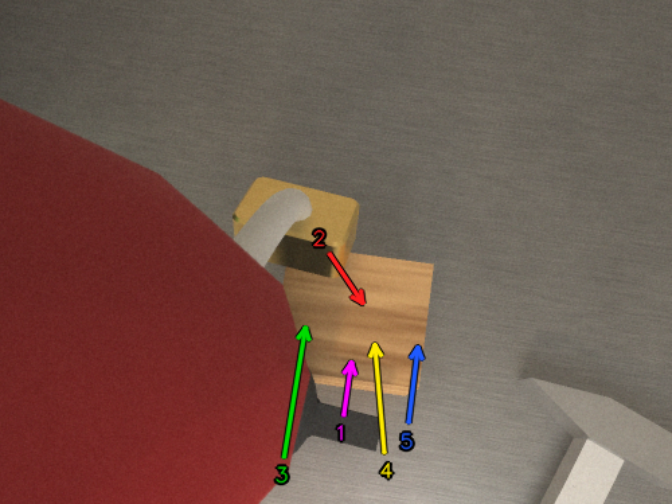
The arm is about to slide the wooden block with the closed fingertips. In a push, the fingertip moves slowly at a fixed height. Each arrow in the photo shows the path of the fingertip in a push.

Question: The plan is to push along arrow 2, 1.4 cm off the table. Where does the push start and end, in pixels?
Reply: From [329, 254] to [362, 302]

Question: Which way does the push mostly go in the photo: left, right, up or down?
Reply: down

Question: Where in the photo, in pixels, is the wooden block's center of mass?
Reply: [353, 328]

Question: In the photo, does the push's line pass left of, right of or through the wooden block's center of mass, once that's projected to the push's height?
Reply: Right of it

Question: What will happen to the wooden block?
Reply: It slides, and turns clockwise by about 5° (seen from above).
